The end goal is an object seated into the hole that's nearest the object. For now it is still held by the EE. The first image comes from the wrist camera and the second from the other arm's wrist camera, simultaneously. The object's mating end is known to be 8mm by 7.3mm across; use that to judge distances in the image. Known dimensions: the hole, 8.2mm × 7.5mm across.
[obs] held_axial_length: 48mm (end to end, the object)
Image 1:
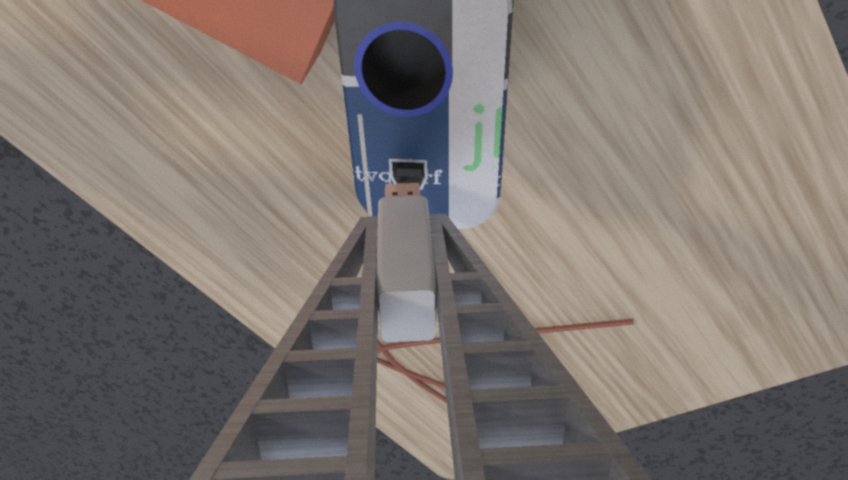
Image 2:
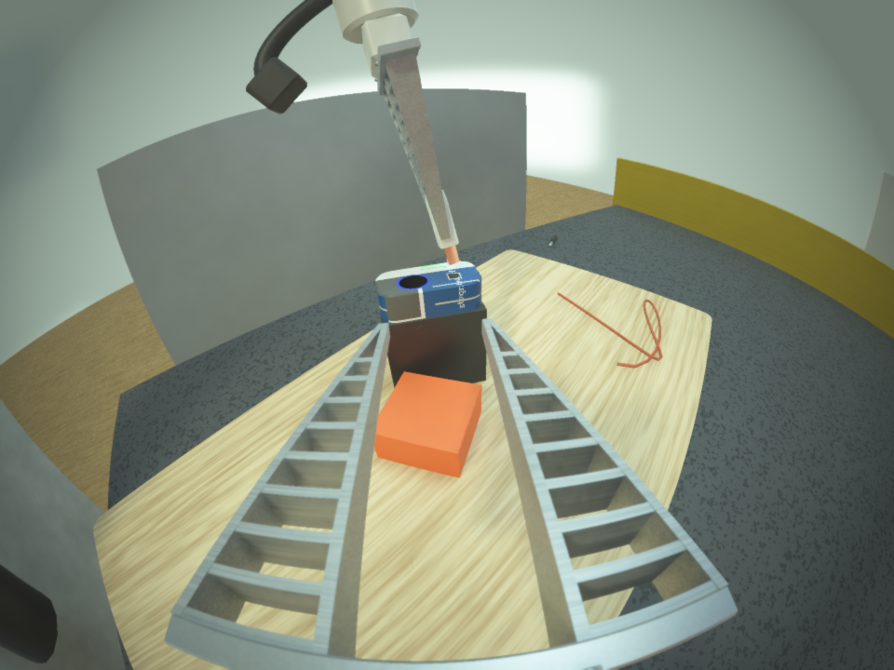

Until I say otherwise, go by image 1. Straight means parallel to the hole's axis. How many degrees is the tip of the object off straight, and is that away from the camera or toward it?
12°, away from the camera
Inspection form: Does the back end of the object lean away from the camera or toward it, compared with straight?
The back end leans 12° toward the camera.
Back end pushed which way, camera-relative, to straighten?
Away from the camera.
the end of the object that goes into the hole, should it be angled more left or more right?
right
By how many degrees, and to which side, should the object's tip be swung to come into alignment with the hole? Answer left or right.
7 degrees, right
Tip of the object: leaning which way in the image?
Left
